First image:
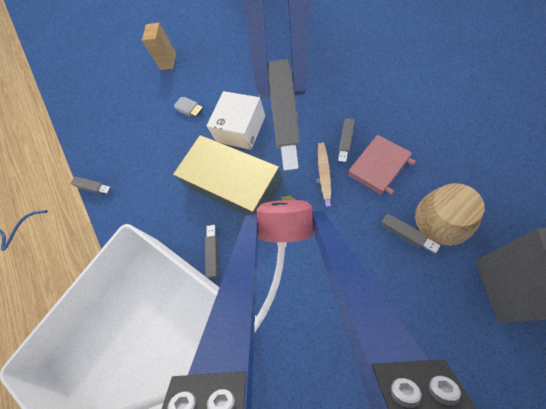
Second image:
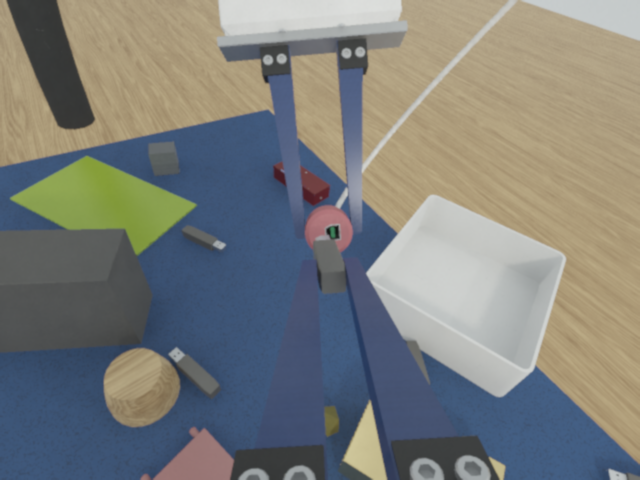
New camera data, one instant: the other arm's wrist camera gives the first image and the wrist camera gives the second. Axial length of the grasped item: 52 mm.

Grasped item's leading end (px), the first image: (290, 169)
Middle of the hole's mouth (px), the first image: (279, 204)
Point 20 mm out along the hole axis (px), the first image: (277, 164)
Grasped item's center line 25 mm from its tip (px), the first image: (285, 119)
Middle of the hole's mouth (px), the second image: (332, 232)
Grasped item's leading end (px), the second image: (322, 242)
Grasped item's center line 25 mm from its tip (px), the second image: (326, 258)
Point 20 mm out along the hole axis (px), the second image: (334, 241)
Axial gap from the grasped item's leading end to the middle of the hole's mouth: 17 mm
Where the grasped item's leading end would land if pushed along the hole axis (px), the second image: (321, 234)
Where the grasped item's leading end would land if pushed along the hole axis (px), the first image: (292, 202)
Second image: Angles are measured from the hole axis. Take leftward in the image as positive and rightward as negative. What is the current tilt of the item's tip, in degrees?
4°
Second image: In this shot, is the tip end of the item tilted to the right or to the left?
It's tilted to the left.
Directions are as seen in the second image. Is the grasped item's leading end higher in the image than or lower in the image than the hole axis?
Lower
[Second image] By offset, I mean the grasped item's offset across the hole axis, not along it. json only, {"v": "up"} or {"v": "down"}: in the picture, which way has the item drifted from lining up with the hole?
{"v": "down"}
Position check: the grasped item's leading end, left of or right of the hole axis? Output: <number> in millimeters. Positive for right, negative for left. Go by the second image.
-7
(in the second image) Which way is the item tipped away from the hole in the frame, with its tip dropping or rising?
rising
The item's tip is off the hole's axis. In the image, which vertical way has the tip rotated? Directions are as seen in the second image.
Up
